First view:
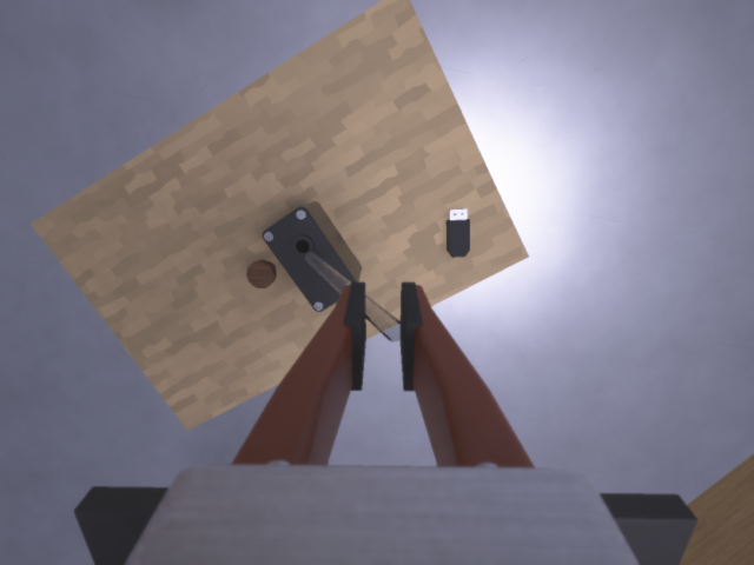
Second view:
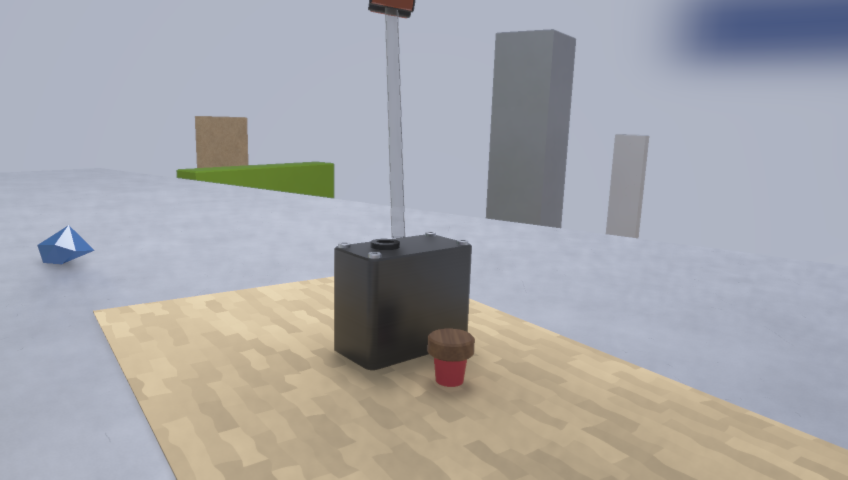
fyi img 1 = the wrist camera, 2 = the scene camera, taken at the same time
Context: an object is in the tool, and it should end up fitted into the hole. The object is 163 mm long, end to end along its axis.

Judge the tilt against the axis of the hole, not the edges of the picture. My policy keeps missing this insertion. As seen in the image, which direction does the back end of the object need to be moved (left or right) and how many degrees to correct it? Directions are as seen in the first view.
Left, 20.6 degrees

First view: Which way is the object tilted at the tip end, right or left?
Left

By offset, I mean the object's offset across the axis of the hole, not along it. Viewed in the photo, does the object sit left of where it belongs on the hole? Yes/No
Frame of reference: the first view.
No

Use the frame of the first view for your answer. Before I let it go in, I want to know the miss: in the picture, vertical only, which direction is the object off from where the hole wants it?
Down

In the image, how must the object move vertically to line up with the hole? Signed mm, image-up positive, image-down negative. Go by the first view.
+7.7 mm
